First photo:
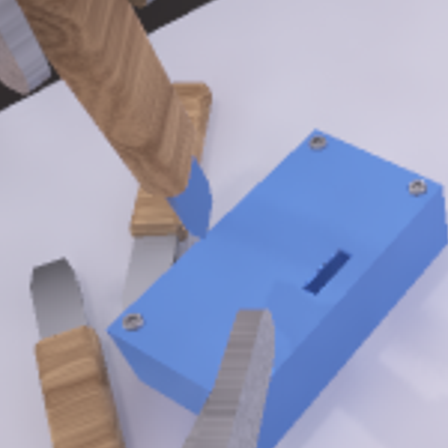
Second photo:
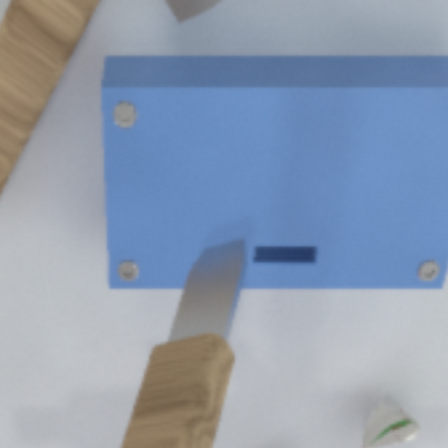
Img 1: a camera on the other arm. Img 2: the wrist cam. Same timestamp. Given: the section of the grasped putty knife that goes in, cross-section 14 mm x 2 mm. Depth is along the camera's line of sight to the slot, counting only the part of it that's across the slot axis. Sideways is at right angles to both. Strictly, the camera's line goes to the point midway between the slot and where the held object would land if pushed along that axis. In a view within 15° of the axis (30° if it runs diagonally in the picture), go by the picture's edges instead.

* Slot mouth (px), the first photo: (327, 271)
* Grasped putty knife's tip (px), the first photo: (207, 220)
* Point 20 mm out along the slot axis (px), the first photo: (313, 223)
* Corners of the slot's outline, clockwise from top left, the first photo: (339, 249), (351, 255), (315, 294), (303, 287)
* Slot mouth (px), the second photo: (285, 255)
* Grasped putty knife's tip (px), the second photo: (224, 245)
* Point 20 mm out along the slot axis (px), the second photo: (294, 291)
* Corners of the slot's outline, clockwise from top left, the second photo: (255, 247), (317, 247), (314, 263), (253, 263)
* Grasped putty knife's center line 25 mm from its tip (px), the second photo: (201, 323)
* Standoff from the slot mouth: 30.0 mm
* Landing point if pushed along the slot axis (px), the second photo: (217, 193)
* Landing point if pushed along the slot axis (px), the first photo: (239, 294)

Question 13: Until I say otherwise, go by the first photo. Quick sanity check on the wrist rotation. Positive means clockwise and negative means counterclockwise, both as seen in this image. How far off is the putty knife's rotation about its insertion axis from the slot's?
-27°

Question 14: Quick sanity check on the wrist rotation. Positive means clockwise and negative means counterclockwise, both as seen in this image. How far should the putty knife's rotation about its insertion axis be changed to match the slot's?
27°

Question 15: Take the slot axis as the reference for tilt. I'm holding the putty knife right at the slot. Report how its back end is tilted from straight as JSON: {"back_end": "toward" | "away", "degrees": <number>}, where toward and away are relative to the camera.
{"back_end": "toward", "degrees": 21}

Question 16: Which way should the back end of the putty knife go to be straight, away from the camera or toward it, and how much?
Away from the camera, 21 degrees.

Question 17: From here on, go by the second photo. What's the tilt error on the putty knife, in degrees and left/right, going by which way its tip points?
17° right

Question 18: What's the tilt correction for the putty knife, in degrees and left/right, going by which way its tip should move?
17° left

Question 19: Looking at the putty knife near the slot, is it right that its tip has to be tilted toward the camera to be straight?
No

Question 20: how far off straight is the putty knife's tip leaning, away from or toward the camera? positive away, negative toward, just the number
-11°
